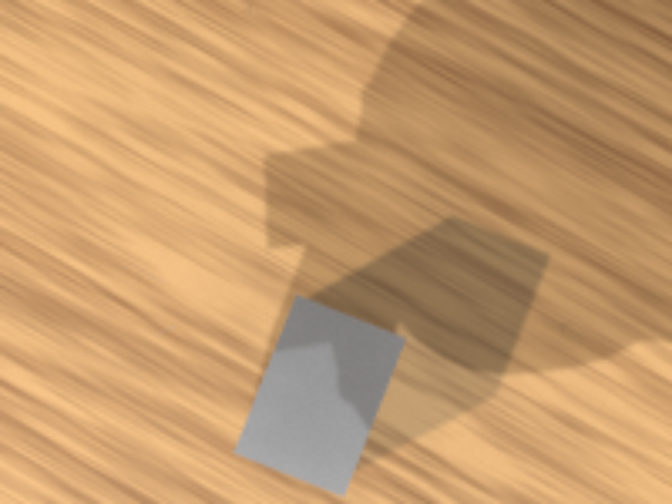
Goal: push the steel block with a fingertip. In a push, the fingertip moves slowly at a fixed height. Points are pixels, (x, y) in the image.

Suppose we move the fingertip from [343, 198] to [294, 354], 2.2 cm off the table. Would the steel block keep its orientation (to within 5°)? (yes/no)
no
